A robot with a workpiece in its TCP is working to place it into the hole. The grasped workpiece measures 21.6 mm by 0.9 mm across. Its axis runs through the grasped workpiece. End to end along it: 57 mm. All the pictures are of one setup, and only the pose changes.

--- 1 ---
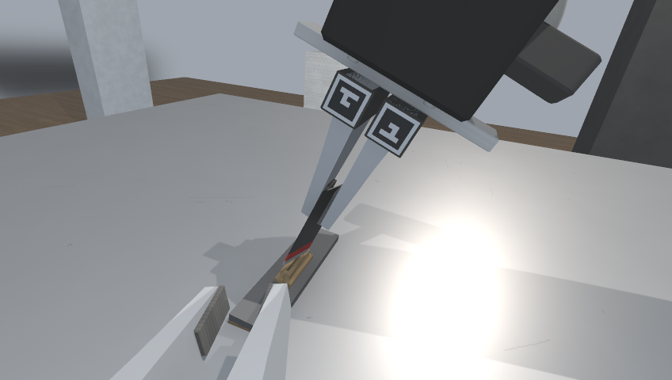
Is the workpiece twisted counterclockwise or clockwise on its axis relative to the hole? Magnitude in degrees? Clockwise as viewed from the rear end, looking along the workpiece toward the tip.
16° clockwise
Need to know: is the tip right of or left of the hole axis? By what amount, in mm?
0.7 mm left
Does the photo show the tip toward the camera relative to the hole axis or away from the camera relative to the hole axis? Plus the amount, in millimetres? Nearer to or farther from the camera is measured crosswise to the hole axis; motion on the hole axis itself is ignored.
1.9 mm toward

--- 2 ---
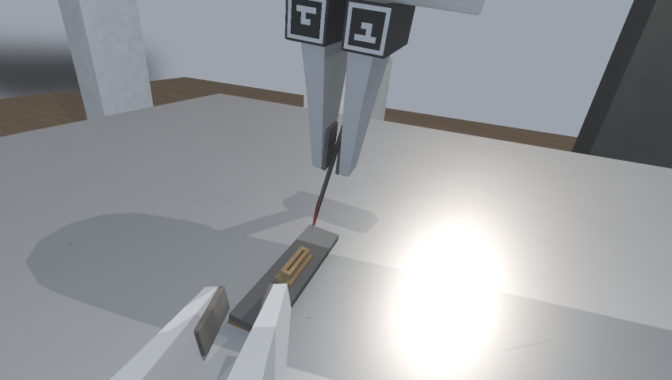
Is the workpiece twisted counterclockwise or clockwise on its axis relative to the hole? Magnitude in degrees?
20° counterclockwise
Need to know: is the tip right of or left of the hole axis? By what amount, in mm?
7.1 mm right
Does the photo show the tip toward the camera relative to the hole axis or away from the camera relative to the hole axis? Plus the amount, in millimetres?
1.0 mm away
